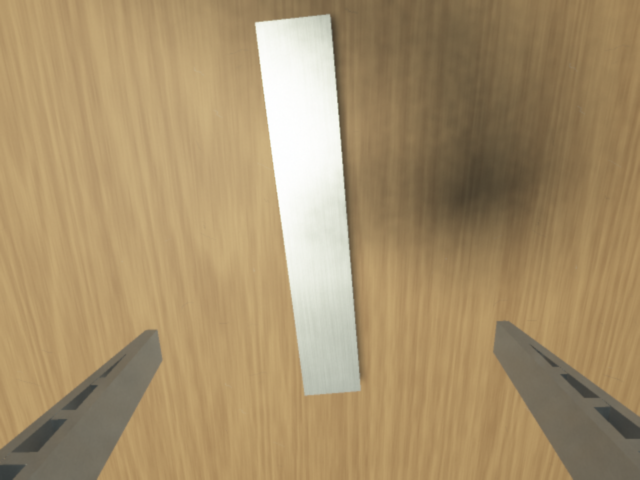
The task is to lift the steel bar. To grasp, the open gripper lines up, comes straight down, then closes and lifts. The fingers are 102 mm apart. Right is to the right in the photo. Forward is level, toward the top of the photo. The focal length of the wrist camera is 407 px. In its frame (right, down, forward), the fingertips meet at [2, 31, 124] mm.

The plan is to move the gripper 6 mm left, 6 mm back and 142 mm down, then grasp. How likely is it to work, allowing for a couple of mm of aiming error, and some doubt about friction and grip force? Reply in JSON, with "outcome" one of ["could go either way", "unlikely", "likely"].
{"outcome": "likely"}
